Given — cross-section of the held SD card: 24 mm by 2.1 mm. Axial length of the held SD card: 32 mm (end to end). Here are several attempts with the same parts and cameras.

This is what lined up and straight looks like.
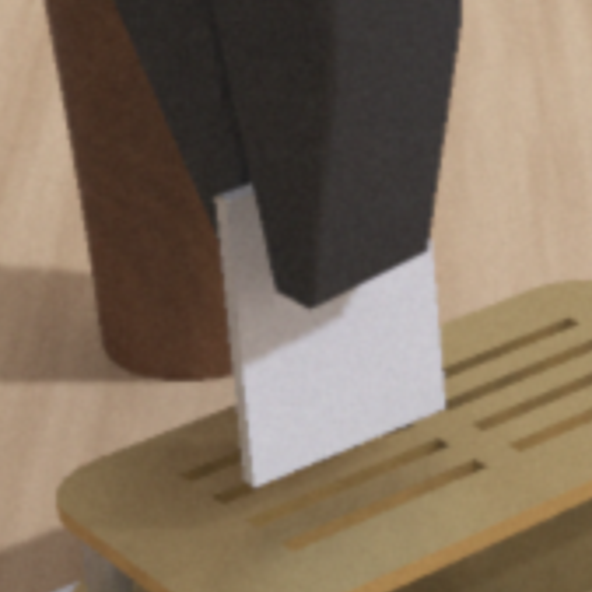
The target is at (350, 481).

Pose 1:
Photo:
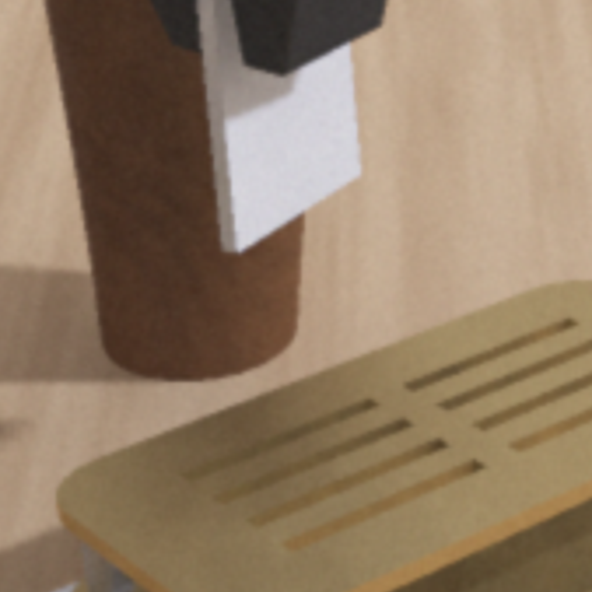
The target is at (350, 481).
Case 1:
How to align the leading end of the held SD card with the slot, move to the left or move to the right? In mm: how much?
Right, 3.5 mm
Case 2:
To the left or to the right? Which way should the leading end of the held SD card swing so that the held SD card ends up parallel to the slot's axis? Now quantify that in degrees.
0°
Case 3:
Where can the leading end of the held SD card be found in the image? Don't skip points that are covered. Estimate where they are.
(294, 212)

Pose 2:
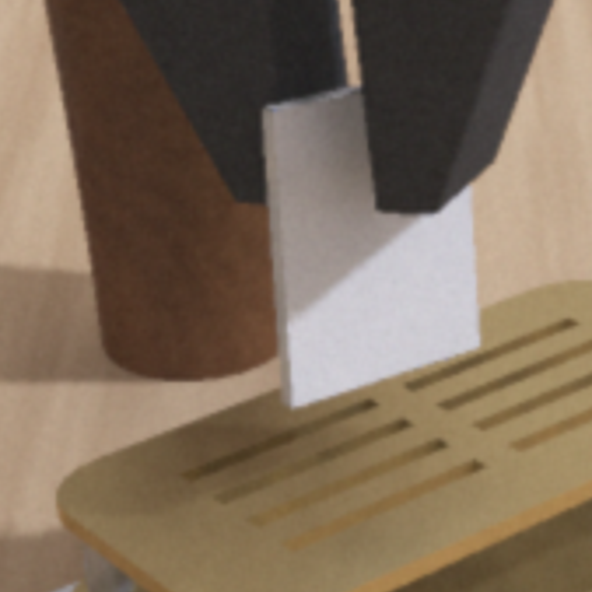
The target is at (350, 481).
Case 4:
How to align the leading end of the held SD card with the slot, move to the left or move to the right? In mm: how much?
Left, 4.5 mm
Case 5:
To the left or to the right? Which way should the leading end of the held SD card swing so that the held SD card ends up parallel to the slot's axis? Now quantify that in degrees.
Right, 1°
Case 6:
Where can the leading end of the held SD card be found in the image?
(383, 375)

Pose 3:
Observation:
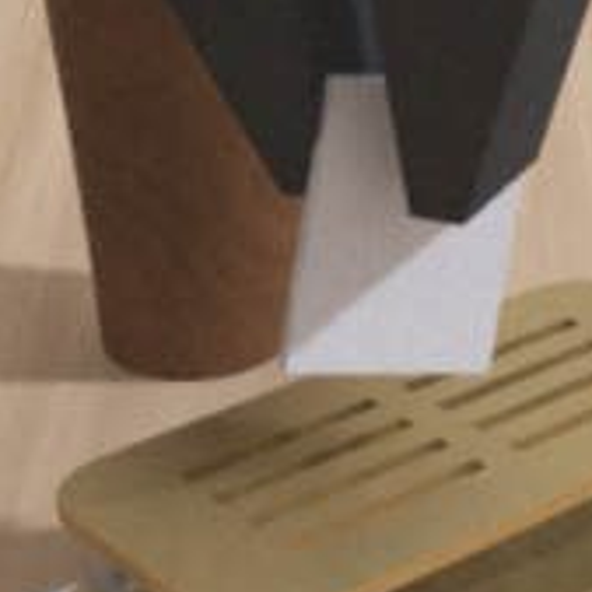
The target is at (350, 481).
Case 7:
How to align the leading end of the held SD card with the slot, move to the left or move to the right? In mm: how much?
Left, 4.6 mm
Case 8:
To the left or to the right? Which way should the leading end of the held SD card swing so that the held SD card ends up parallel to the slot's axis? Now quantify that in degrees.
Right, 14°
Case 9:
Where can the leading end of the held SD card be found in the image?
(384, 371)

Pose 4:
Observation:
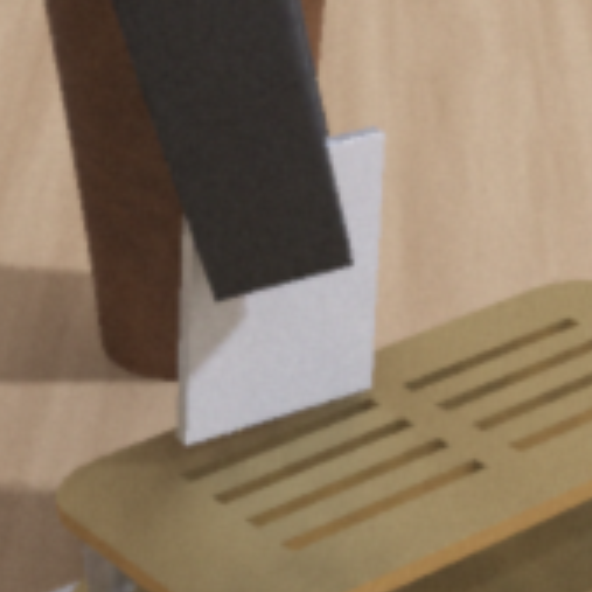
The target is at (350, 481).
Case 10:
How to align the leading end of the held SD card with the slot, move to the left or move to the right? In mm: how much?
Right, 7.3 mm
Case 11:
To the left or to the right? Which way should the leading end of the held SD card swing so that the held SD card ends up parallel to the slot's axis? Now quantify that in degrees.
Right, 7°
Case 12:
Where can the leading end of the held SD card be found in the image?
(276, 413)

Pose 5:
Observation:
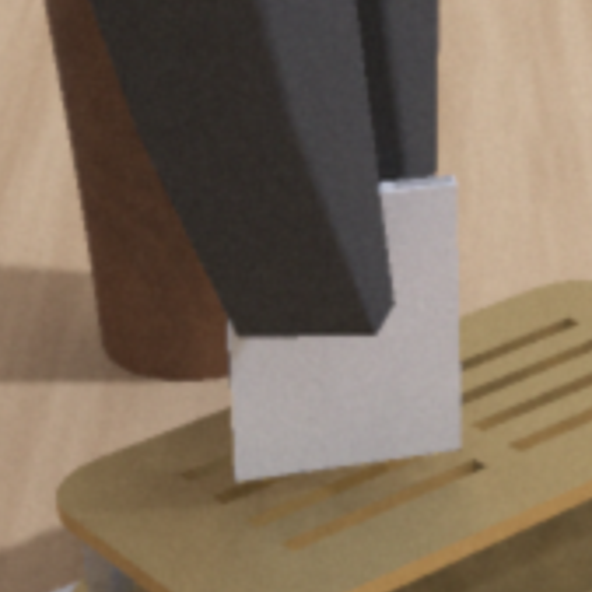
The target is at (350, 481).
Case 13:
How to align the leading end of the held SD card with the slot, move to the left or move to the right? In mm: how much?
0.0 mm
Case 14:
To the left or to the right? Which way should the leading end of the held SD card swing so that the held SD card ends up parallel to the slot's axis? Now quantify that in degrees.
Right, 3°
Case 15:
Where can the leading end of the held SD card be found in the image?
(348, 461)
